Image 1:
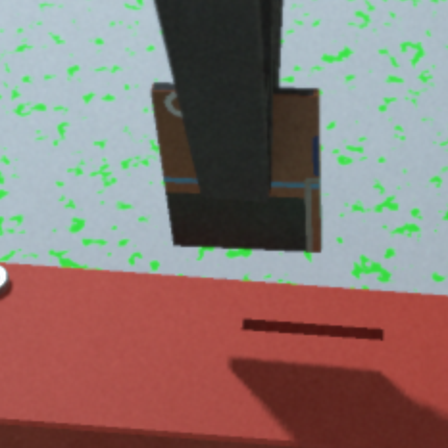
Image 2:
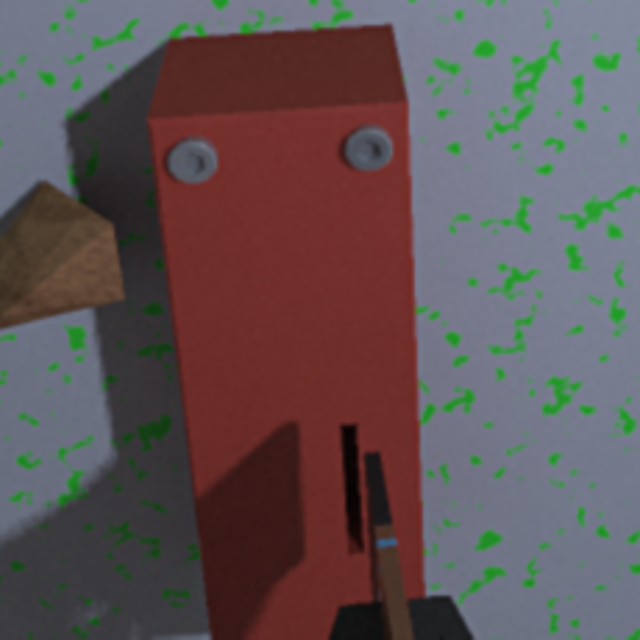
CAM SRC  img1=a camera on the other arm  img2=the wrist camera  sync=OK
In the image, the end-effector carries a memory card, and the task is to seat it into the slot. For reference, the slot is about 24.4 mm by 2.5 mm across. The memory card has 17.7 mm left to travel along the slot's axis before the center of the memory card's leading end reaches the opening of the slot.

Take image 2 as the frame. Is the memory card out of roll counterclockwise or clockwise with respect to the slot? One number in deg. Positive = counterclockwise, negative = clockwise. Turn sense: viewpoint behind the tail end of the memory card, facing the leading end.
0

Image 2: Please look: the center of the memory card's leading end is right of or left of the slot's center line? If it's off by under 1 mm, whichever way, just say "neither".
Right

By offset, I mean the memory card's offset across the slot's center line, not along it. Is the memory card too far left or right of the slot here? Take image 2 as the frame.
right

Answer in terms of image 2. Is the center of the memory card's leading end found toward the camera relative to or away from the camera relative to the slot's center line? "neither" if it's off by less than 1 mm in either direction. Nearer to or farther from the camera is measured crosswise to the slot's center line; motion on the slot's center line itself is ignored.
Toward
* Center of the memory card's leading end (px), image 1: (247, 245)
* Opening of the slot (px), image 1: (312, 329)
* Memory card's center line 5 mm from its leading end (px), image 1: (246, 223)
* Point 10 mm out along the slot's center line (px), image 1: (313, 293)
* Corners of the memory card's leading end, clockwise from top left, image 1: (175, 237), (322, 244), (321, 253), (173, 247)
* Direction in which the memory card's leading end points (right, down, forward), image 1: [0.01, 0.68, 0.74]
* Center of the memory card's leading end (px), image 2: (375, 527)
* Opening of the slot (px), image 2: (352, 490)
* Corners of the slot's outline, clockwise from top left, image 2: (339, 424), (356, 423), (364, 553), (348, 554)
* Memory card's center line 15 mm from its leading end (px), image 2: (391, 626)
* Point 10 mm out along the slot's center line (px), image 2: (355, 546)
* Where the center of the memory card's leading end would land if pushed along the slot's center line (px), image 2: (367, 428)
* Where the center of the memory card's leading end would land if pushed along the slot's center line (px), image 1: (250, 312)
